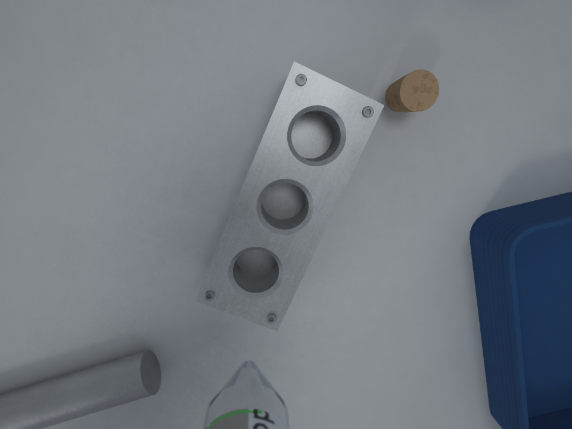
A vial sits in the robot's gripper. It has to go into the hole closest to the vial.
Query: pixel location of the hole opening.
[255, 273]
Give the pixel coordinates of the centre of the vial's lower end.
[248, 367]
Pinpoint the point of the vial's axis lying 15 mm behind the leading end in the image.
[247, 410]
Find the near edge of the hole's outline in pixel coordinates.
[257, 251]
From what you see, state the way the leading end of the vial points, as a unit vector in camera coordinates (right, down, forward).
[-0.07, -0.25, 0.96]
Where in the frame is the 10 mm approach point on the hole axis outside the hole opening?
[255, 281]
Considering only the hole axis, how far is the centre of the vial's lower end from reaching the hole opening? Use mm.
66.7 mm
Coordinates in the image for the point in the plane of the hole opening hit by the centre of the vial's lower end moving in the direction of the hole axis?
[255, 275]
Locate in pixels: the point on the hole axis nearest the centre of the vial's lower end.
[249, 364]
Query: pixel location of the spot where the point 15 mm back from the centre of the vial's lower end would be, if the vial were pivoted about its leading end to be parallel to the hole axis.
[246, 408]
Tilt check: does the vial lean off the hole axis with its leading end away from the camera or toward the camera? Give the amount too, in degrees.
toward, 2°
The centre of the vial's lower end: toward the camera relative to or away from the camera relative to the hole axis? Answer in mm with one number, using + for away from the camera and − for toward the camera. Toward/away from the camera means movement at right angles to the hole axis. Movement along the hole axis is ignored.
1.0
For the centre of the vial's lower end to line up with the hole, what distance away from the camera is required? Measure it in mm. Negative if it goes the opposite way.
-1.0
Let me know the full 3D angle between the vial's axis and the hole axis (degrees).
2°
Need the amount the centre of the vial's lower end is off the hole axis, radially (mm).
1.0 mm
